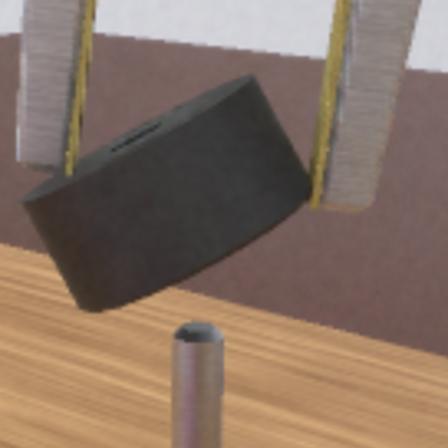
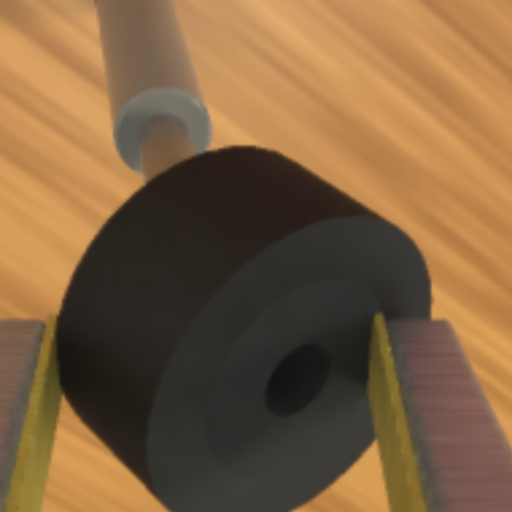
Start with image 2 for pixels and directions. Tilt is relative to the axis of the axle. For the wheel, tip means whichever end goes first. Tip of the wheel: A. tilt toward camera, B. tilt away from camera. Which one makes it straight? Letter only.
B

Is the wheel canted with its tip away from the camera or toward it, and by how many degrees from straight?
Tip toward the camera, 11°

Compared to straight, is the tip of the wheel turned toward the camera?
Yes

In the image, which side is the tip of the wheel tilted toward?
Left

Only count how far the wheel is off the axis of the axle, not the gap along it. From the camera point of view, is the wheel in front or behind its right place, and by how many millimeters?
Behind, 3.1 mm

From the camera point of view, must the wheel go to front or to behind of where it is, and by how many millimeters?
To front, 3.1 mm
